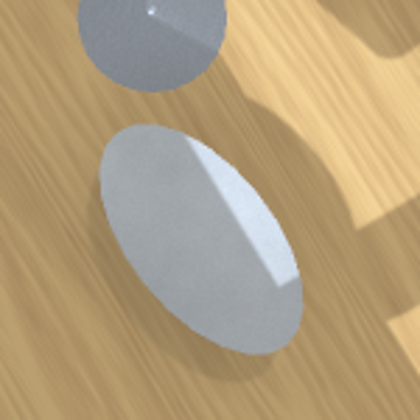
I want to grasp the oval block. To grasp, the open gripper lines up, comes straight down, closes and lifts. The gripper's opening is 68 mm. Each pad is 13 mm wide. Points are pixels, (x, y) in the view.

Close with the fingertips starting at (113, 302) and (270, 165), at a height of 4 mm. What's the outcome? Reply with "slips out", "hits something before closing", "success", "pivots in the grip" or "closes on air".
success
